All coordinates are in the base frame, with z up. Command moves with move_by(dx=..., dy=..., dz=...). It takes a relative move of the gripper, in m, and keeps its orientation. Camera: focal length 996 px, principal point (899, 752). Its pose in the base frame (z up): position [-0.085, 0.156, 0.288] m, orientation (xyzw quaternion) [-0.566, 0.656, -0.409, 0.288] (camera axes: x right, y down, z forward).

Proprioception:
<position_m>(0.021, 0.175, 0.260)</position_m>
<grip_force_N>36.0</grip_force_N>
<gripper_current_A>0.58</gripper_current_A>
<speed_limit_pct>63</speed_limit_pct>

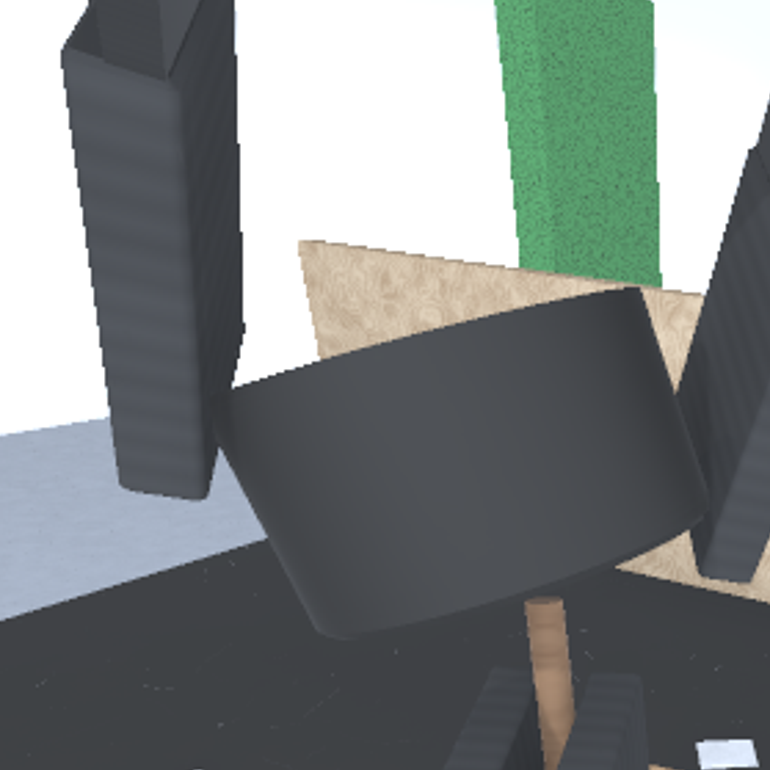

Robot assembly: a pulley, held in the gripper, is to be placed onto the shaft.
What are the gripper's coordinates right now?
(0.021, 0.175, 0.260)

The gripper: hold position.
move_by(dx=0.000, dy=0.000, dz=0.000)
